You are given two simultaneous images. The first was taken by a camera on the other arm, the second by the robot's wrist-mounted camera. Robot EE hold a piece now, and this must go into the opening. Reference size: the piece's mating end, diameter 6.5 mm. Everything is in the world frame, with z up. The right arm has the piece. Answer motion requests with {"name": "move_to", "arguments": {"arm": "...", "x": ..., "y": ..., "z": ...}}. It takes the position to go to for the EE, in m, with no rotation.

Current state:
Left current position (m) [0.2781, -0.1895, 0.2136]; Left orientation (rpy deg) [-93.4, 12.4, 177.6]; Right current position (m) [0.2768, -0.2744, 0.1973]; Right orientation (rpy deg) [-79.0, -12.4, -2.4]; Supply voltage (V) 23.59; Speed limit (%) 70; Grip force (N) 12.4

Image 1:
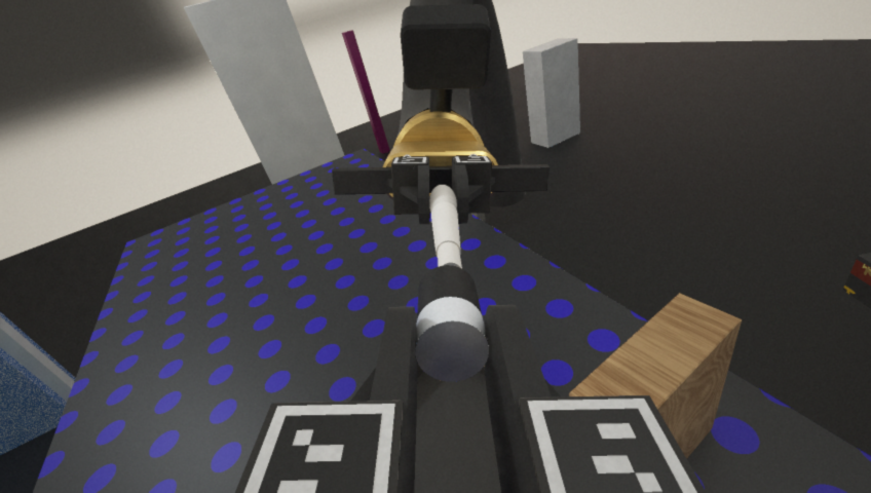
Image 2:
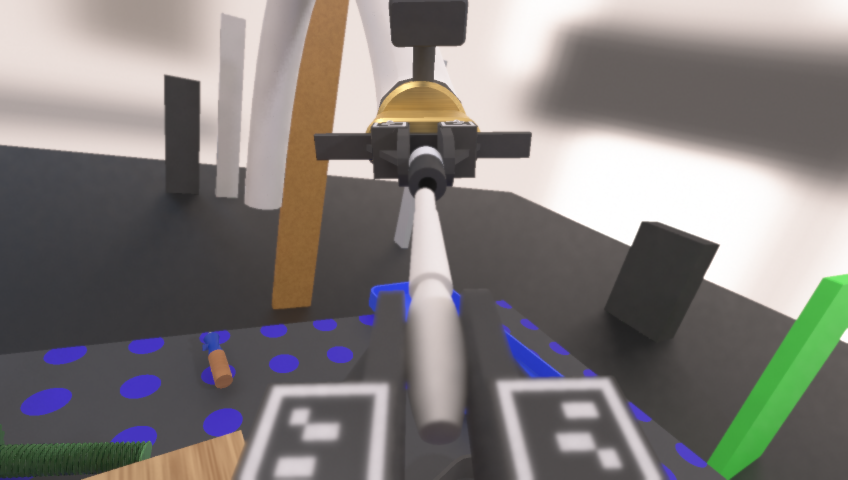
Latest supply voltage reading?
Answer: 23.59 V

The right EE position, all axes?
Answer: [0.2768, -0.2744, 0.1973]

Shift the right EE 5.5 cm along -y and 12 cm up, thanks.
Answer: {"name": "move_to", "arguments": {"arm": "right", "x": 0.2768, "y": -0.3294, "z": 0.3173}}
